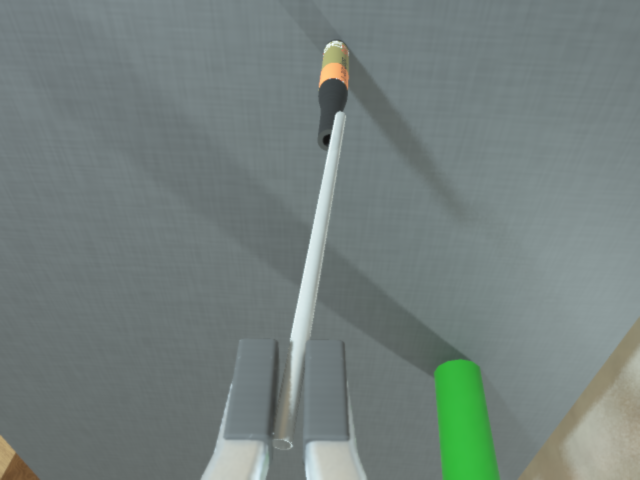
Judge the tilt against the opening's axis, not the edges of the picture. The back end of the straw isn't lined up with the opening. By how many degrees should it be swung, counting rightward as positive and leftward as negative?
+4°
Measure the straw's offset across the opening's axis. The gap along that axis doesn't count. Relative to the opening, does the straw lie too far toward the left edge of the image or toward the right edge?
It lies too far toward the right edge.
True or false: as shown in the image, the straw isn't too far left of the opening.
True
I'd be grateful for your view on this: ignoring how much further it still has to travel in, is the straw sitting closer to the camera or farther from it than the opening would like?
closer
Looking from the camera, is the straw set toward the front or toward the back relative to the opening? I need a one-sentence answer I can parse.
It is set toward the front.
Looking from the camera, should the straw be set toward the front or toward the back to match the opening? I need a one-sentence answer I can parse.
It should be set toward the back.
